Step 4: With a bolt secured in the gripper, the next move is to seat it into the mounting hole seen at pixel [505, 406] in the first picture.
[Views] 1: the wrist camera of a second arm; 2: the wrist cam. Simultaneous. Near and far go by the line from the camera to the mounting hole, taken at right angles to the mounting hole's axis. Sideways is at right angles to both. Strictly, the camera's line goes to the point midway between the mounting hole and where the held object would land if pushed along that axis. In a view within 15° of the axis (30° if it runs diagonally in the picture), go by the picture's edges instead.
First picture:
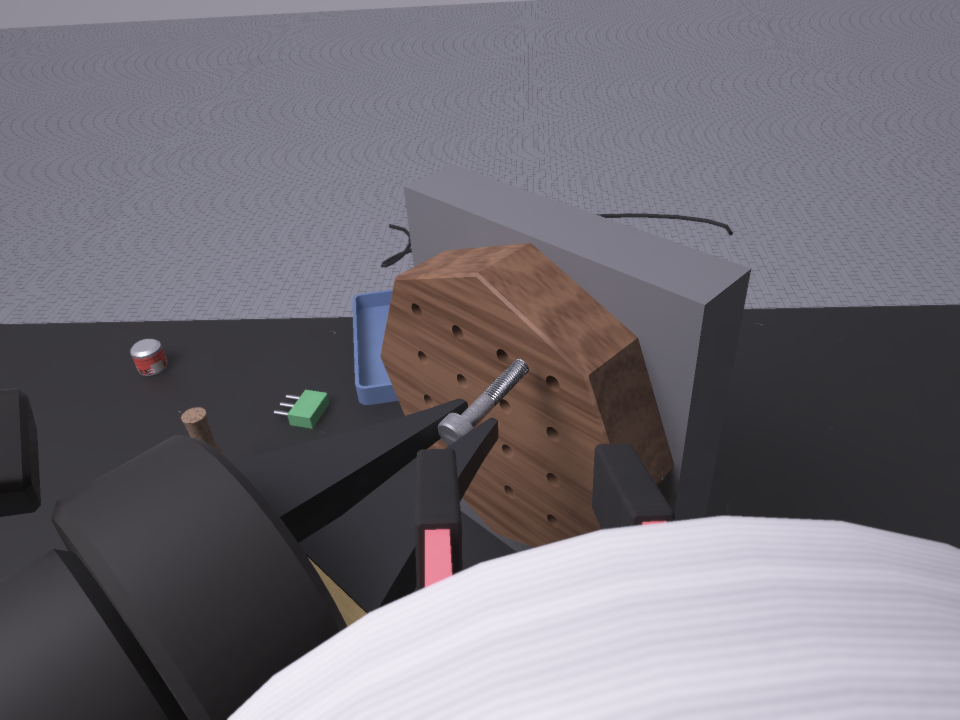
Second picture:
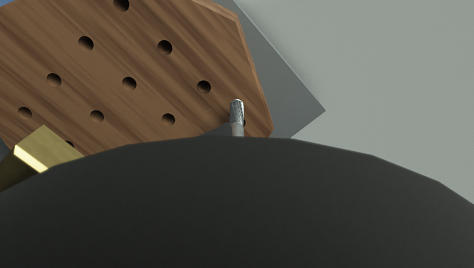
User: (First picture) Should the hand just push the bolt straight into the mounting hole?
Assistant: No. Tilt the bolt's tail end 9° toward the top of the picture, pivoting on its tip. Move the bolt 8 mm toward the bottom of the picture and 32 mm further from the camera. Then slide it straight in.
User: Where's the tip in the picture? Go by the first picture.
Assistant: [522, 365]
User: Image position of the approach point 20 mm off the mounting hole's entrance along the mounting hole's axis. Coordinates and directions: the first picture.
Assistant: [466, 434]
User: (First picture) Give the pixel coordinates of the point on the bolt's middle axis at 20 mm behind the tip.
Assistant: [485, 403]
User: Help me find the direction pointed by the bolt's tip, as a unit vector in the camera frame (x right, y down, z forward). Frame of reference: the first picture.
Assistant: [0.61, -0.59, 0.53]
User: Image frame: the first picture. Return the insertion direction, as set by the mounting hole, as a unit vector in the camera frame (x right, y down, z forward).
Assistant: [0.70, -0.46, 0.54]
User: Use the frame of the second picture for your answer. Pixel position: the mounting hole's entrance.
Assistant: [168, 119]
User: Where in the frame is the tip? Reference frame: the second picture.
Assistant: [236, 104]
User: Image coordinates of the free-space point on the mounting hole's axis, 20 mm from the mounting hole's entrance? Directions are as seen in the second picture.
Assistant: [158, 139]
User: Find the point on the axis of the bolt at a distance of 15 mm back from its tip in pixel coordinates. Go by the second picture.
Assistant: [236, 123]
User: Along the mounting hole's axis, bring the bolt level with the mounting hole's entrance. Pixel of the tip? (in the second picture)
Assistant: [236, 100]
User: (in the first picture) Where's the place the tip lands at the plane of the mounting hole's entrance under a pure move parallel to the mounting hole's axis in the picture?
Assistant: [533, 357]
